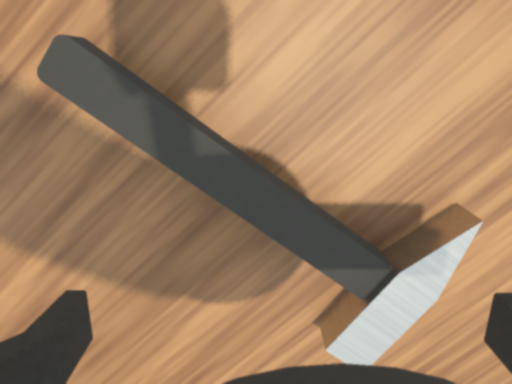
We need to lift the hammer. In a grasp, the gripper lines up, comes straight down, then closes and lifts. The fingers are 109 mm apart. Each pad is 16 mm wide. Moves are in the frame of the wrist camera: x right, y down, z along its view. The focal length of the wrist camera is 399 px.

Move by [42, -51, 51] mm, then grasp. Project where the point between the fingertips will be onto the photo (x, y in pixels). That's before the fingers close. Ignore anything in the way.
[382, 149]

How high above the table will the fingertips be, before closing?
5 mm

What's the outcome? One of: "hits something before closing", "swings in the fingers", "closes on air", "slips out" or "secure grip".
hits something before closing

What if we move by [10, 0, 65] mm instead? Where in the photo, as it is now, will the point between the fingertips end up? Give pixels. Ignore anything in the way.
[300, 270]

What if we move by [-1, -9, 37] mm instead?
[279, 260]

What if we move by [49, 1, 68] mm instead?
[387, 271]

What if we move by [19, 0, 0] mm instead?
[360, 316]
